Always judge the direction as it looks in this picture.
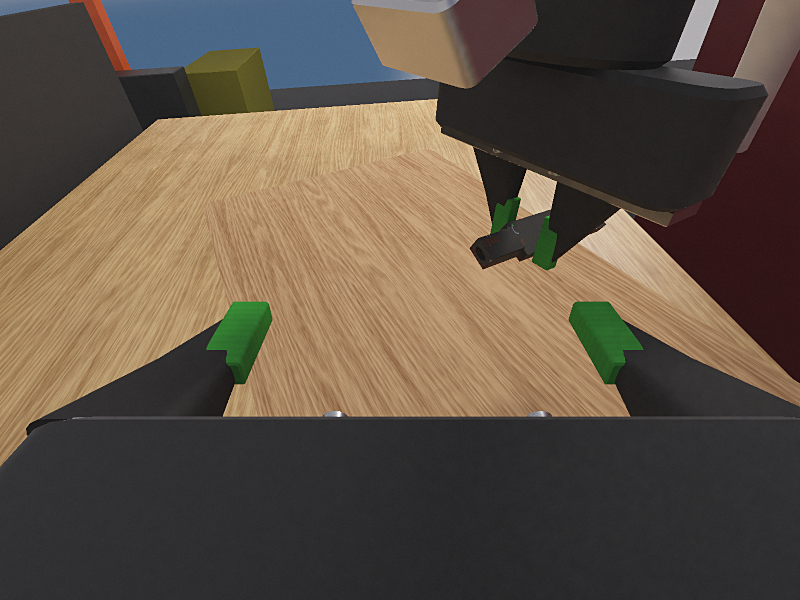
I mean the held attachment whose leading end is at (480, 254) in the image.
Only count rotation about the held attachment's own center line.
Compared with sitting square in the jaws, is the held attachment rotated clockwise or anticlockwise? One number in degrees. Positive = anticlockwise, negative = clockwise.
-29

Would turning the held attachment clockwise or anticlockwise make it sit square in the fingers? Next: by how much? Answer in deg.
29° anticlockwise
